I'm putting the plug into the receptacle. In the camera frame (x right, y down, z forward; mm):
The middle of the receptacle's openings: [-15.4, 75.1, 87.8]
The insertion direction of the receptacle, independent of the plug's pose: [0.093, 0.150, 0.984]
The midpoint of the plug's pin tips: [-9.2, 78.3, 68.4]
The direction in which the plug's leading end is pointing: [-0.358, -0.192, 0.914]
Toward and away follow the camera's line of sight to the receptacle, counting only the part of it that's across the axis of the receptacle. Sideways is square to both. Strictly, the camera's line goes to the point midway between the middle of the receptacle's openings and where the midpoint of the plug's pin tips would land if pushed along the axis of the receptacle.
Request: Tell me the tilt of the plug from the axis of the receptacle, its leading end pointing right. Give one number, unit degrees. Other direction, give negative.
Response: -31

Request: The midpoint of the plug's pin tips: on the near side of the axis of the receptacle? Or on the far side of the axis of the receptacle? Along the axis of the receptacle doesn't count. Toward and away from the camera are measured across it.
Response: far side

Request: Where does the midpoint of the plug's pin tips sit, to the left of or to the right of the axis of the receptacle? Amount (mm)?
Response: 9.4 mm right

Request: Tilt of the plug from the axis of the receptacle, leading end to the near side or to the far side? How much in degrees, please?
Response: 12° to the near side
